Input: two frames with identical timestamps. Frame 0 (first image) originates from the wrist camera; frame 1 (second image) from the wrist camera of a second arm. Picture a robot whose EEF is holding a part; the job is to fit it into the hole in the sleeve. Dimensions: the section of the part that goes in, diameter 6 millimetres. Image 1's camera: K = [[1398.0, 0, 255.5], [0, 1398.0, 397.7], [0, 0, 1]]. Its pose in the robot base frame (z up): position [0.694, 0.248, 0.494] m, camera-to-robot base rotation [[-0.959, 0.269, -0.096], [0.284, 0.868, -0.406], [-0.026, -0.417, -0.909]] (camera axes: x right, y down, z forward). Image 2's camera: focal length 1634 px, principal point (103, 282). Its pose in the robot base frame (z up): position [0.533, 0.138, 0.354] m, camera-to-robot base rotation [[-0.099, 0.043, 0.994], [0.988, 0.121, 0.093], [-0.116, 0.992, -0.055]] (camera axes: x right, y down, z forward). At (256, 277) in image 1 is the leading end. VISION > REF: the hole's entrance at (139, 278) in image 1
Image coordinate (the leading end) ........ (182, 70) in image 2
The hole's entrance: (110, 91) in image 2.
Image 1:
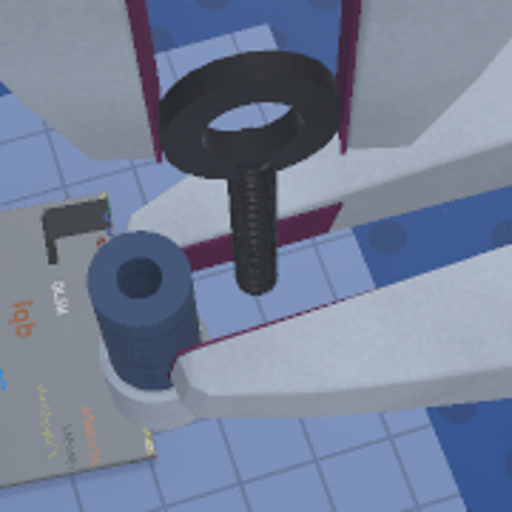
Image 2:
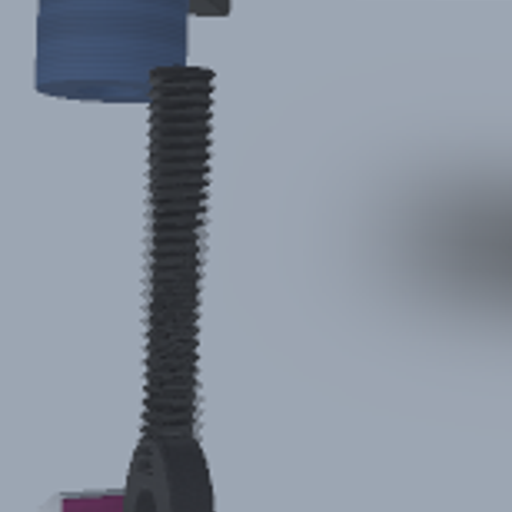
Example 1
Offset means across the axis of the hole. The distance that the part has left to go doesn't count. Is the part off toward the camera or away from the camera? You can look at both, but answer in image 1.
toward the camera
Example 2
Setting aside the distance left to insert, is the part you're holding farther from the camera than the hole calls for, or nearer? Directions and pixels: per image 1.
Nearer
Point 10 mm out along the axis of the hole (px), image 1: (131, 245)
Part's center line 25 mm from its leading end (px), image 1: (252, 189)
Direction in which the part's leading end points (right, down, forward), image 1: [0.02, 0.34, 0.94]
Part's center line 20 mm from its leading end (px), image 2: (173, 302)
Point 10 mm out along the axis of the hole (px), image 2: (106, 196)
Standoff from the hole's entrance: 0 mm
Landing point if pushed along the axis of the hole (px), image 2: (182, 68)
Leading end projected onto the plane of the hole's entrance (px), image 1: (256, 277)
